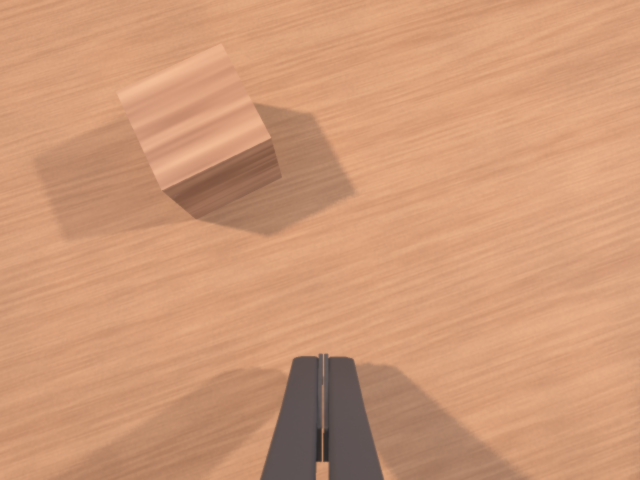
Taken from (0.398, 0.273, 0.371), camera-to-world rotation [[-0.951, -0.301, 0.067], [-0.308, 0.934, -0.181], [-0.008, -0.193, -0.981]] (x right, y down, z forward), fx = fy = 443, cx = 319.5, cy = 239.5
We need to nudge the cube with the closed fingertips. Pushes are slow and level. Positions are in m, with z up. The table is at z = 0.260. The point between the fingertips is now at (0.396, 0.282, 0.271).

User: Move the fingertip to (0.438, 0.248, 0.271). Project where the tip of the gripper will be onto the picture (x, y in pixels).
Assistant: (195, 173)

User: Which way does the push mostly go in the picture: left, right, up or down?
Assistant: up

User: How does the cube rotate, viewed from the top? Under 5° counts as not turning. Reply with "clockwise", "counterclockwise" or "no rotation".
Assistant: clockwise
